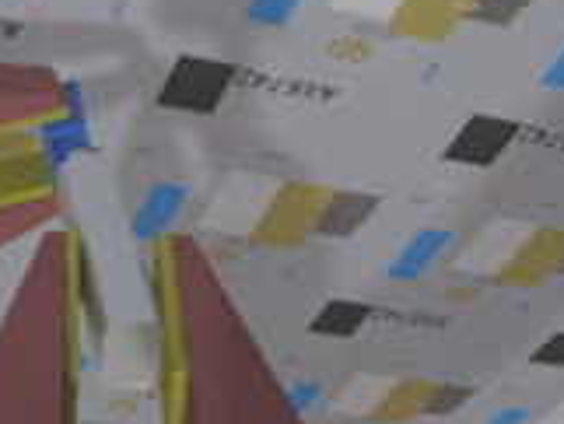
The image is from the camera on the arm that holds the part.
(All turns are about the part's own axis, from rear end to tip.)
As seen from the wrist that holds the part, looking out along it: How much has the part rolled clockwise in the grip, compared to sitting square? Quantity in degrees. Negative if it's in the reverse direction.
0
